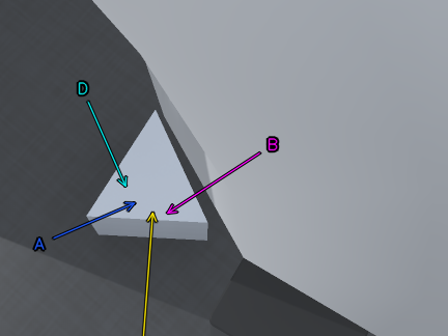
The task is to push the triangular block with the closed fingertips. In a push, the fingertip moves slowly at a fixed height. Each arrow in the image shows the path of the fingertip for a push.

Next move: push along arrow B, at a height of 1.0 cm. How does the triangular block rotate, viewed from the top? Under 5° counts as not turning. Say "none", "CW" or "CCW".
CW
